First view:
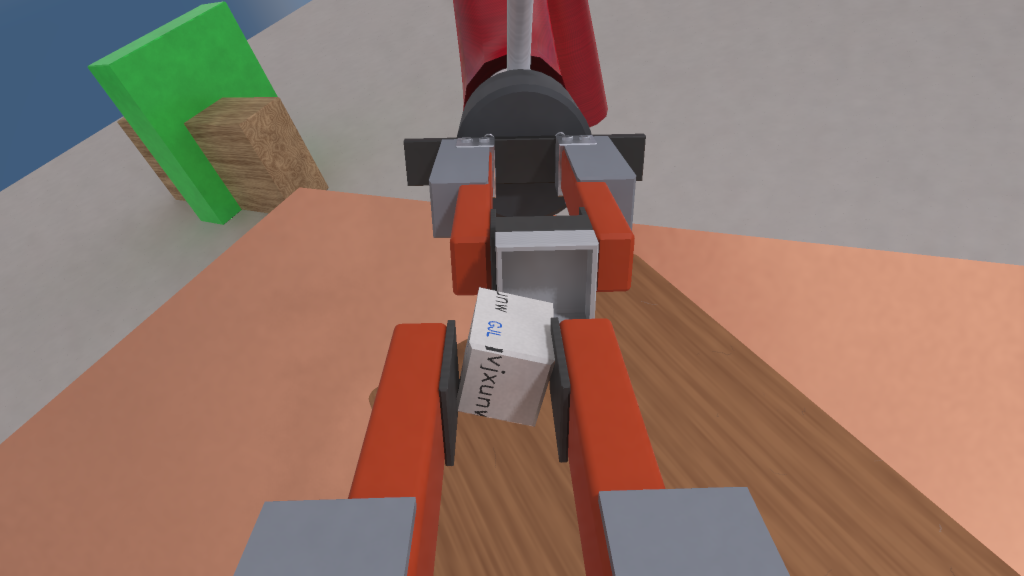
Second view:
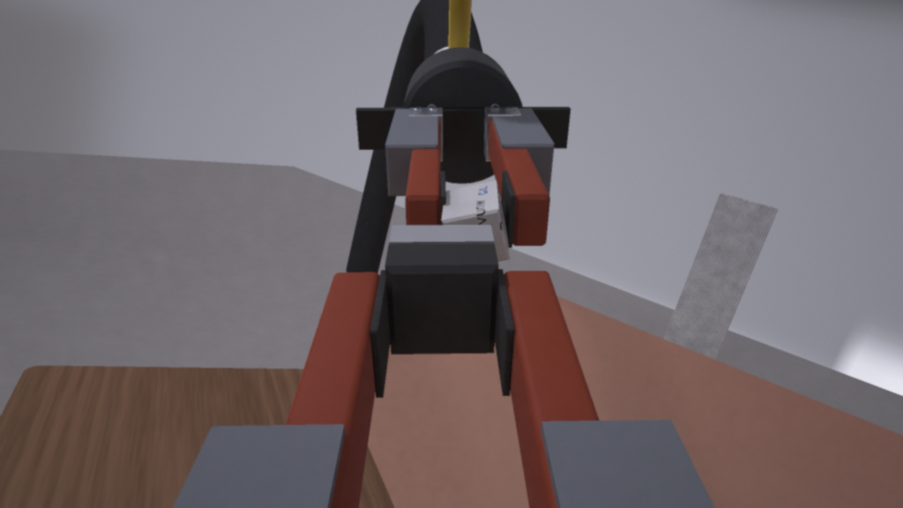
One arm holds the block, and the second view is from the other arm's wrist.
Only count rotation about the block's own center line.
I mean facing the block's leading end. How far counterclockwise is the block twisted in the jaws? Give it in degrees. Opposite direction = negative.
+14

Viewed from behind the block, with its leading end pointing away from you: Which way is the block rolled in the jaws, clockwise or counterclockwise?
Clockwise

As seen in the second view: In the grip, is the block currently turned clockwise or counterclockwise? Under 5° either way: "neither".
Counterclockwise
